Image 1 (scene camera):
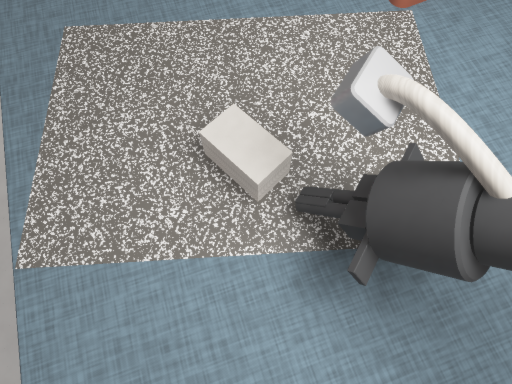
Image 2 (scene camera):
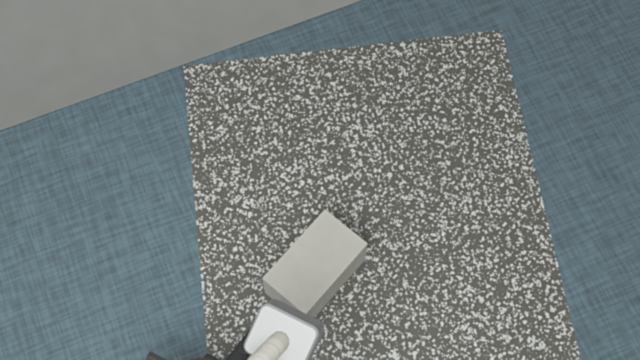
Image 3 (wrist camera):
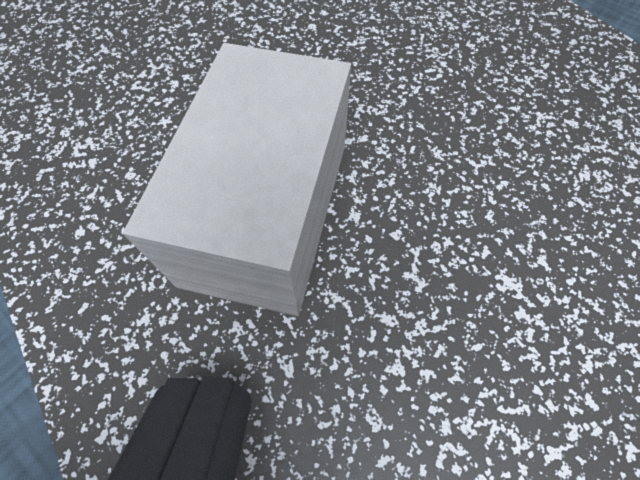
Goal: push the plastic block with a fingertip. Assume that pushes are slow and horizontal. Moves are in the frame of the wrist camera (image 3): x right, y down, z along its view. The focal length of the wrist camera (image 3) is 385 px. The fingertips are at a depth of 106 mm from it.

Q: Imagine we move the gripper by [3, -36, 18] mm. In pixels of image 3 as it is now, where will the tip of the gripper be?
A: [228, 262]

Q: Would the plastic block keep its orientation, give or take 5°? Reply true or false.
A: true

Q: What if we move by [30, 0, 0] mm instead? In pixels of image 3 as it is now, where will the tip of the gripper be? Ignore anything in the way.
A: [312, 398]

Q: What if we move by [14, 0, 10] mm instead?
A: [260, 385]

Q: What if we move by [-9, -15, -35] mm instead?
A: [99, 393]

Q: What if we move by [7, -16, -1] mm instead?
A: [228, 342]

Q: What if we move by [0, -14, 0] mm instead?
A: [203, 347]

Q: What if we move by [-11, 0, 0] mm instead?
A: [161, 398]
